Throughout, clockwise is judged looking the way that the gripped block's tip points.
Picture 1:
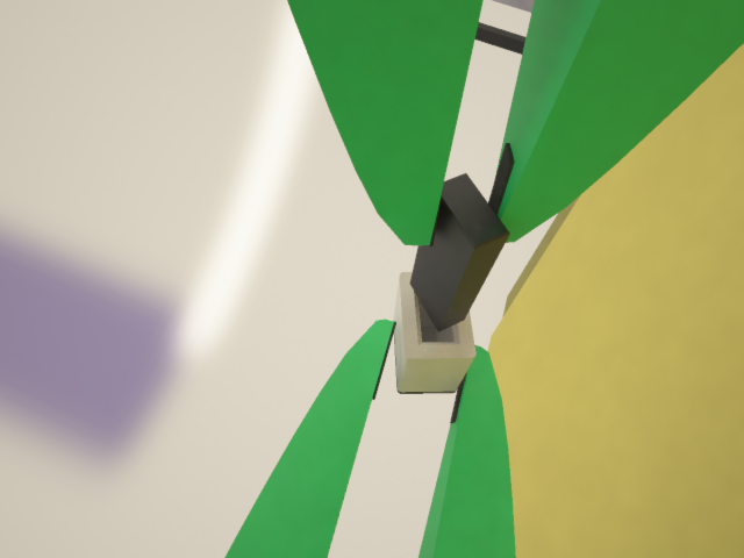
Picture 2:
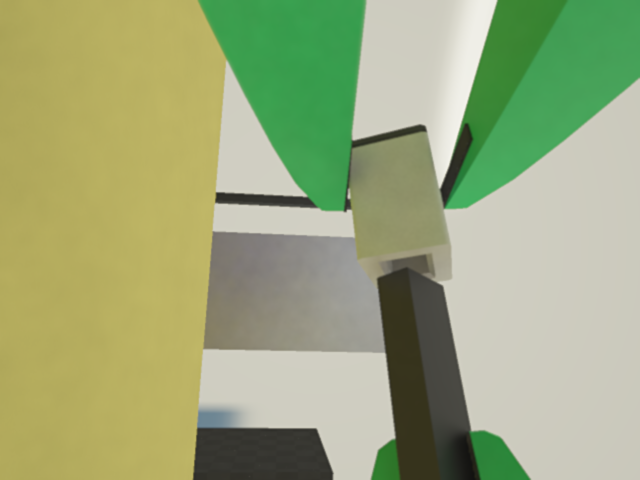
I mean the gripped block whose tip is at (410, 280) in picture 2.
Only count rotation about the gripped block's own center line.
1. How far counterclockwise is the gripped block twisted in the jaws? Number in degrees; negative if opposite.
25
